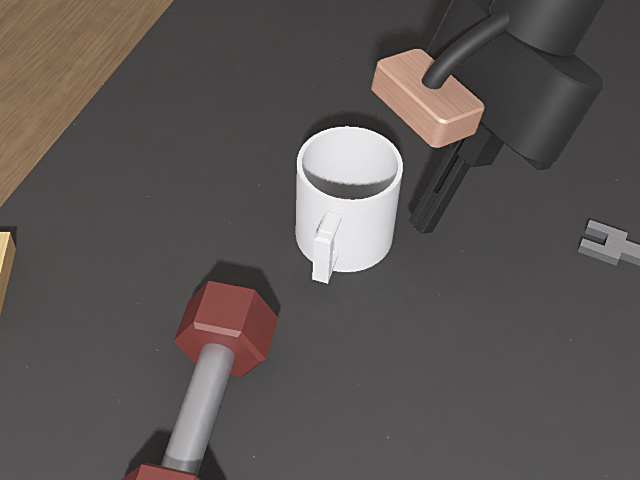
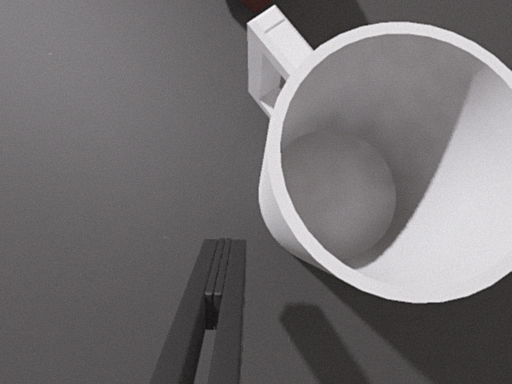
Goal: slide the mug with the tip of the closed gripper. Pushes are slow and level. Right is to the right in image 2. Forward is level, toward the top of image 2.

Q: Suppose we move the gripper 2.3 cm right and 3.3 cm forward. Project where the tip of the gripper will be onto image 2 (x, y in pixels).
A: (282, 170)

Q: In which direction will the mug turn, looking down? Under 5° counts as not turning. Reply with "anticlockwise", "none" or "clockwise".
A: clockwise

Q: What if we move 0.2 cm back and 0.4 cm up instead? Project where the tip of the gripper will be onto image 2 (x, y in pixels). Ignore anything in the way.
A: (224, 257)

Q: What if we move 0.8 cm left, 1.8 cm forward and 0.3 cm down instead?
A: (206, 207)

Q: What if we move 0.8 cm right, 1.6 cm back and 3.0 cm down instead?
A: (247, 281)

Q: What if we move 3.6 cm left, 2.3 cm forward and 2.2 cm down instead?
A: (156, 200)

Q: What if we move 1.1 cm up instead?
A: (223, 253)

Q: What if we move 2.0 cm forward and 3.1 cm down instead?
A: (231, 208)
